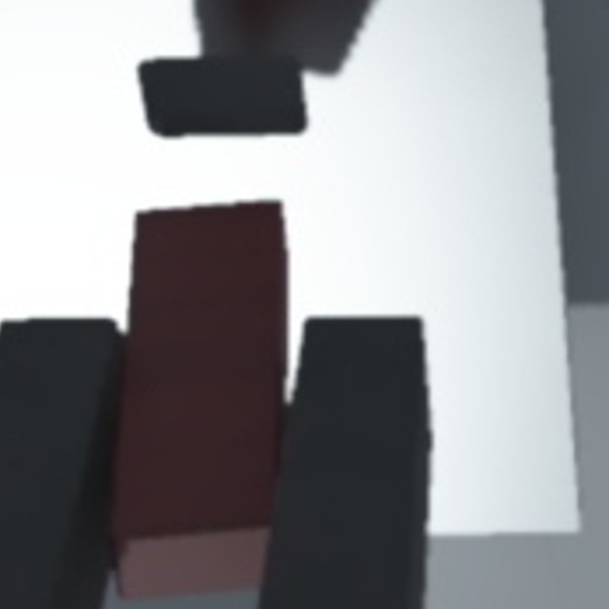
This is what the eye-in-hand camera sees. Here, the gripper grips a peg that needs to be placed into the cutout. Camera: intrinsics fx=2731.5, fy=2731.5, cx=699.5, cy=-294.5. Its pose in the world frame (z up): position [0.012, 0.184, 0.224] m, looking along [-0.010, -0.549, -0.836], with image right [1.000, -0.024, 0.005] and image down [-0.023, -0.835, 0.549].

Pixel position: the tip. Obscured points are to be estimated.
(212, 231)
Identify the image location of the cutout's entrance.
(223, 97)
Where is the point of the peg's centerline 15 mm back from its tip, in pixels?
(204, 410)
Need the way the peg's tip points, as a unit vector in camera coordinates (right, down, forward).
[-0.12, -0.54, 0.83]
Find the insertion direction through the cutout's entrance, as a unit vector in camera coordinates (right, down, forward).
[0.00, -0.55, 0.84]
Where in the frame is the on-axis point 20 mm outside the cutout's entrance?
(174, 325)
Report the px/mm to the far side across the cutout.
11.6
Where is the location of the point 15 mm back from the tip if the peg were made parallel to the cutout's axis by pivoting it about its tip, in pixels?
(175, 412)
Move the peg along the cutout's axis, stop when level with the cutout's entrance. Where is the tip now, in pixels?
(229, 149)
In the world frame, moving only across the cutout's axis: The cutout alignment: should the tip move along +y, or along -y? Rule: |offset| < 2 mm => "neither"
+y
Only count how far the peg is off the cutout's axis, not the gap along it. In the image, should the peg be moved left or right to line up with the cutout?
Left
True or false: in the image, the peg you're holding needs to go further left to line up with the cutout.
True
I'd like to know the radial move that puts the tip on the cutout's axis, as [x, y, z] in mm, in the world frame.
[0.1, 4.5, 0.0]
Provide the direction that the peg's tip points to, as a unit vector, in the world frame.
[-0.11, 0.00, -0.99]
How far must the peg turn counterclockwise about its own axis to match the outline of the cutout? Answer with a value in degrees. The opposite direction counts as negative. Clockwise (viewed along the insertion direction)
1
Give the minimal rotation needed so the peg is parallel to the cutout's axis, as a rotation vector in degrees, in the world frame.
[0, -7, 0]
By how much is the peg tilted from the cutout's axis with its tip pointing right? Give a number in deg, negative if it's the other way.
-6
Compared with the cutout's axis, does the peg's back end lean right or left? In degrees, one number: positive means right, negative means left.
6
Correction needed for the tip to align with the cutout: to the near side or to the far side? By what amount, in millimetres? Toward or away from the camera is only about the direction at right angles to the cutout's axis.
near side, 4 mm
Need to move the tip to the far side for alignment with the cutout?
no
